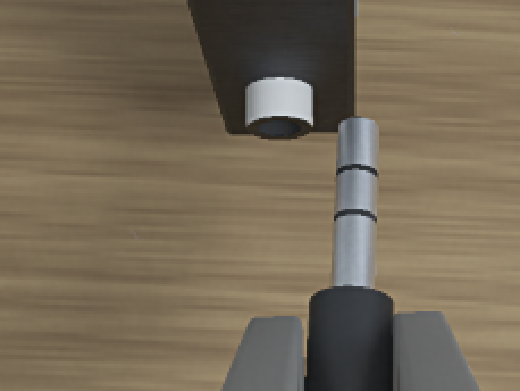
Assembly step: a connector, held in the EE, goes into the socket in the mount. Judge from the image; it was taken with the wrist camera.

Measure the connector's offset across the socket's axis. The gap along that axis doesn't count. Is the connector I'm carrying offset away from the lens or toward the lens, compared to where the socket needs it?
It's offset toward the lens.
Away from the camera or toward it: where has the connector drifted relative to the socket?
Toward it
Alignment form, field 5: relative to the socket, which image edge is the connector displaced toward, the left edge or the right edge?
Right edge
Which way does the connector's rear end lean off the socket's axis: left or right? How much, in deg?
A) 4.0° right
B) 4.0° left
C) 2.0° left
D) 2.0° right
B
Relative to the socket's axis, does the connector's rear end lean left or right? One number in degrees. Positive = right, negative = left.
-4.0
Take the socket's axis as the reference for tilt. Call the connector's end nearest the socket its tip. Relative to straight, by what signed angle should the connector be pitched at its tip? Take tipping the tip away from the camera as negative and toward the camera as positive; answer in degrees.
+11.7°
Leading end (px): [359, 124]
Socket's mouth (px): [279, 128]
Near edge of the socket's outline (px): [278, 120]
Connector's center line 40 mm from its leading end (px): [349, 370]
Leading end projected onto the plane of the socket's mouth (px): [358, 114]
